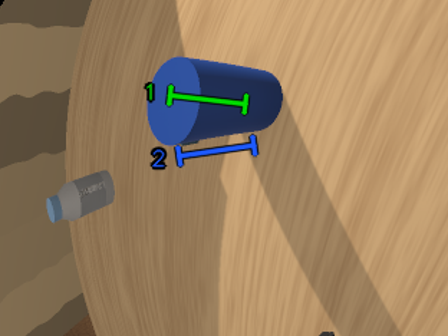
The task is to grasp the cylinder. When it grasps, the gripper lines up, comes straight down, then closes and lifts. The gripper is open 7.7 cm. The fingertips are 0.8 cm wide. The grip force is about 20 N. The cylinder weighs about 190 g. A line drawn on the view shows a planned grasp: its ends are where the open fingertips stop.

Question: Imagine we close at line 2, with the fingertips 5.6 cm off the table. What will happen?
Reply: The fingers miss it, and close on air.
